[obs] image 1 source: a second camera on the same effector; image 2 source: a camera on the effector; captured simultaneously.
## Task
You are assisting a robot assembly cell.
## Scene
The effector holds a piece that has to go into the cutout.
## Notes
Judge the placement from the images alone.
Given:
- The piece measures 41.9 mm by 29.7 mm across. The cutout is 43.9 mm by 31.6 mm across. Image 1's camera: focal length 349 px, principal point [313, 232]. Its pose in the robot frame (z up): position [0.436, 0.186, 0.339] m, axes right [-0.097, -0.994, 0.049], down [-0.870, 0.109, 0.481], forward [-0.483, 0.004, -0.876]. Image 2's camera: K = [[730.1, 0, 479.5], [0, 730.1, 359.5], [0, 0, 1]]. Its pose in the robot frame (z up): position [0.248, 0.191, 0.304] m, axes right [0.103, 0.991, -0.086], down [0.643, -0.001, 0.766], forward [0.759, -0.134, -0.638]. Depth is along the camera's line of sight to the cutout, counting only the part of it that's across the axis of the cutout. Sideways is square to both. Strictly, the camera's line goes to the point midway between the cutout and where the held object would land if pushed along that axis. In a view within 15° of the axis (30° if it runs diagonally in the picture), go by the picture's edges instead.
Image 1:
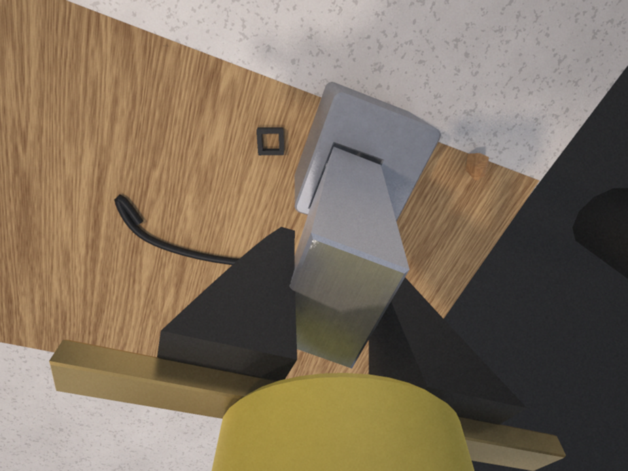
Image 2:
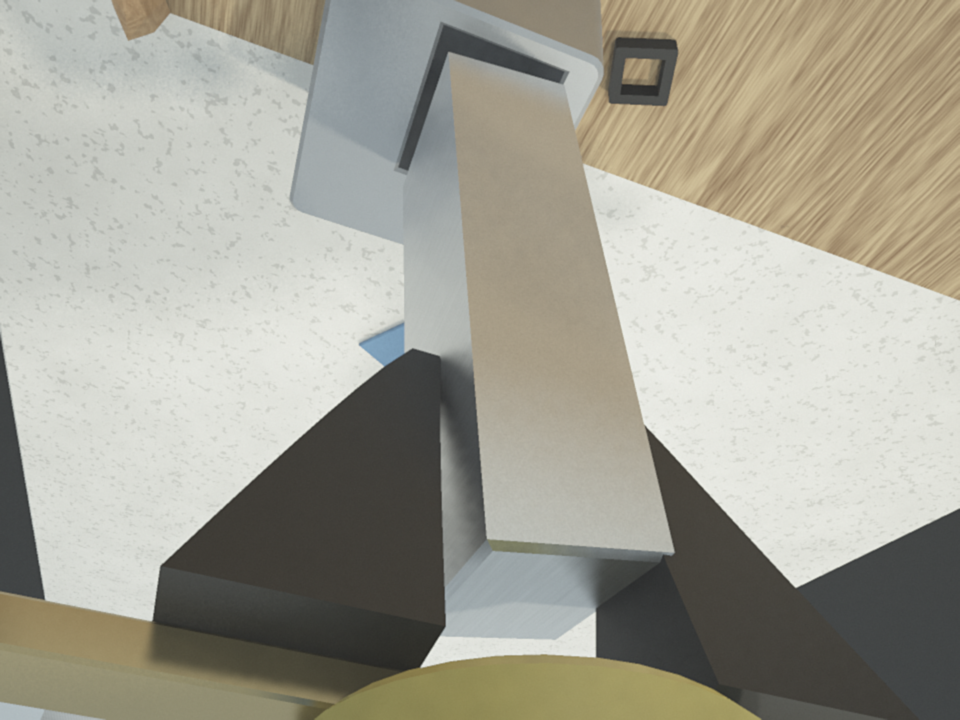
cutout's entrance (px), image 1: [344, 184]
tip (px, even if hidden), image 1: [343, 187]
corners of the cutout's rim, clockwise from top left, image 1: [334, 143], [382, 160], [354, 221], [309, 207]
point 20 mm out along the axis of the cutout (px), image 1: [349, 197]
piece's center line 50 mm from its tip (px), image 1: [341, 218]
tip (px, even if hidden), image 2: [478, 136]
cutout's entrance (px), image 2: [475, 124]
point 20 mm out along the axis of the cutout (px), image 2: [468, 170]
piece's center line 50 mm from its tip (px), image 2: [494, 278]
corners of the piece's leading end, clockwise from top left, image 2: [451, 54], [557, 85], [500, 203], [407, 182]
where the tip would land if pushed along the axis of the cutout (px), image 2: [480, 126]
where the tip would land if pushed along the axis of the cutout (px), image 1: [342, 184]

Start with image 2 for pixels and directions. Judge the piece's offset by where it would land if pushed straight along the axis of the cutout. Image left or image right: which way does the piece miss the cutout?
Image right

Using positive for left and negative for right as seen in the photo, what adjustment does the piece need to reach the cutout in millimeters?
+1.3 mm

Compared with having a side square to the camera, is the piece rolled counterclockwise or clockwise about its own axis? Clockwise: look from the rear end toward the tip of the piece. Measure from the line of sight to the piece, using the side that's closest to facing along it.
clockwise

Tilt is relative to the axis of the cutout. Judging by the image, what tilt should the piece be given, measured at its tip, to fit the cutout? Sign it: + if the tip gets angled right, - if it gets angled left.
9.3°

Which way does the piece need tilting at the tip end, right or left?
Right

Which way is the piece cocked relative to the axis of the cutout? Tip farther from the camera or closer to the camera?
closer

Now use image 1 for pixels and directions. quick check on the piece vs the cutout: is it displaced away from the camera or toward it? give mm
toward the camera, 0.8 mm

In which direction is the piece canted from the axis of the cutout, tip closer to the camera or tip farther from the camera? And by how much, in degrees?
farther, 6.6 deg

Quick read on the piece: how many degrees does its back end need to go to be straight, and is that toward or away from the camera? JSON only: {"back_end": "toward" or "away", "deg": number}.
{"back_end": "away", "deg": 6.6}
